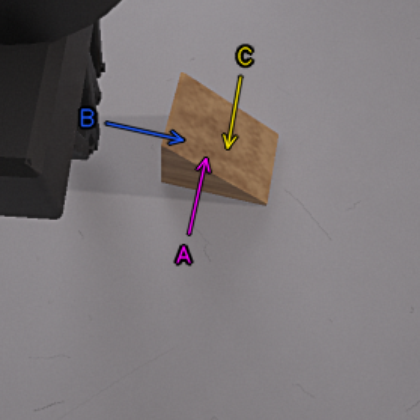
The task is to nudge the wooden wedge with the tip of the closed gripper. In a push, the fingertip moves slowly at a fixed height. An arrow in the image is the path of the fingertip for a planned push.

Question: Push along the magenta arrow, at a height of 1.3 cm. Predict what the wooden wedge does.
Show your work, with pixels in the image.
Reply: The push goes from (188, 234) to (206, 158).
In the image, it goes mostly up.
The center of mass is at (208, 143).
The push's line passes through the center of mass.
Pushing up, through the center of mass, slides it with almost no turn.
Answer: It slides along with almost no turn.
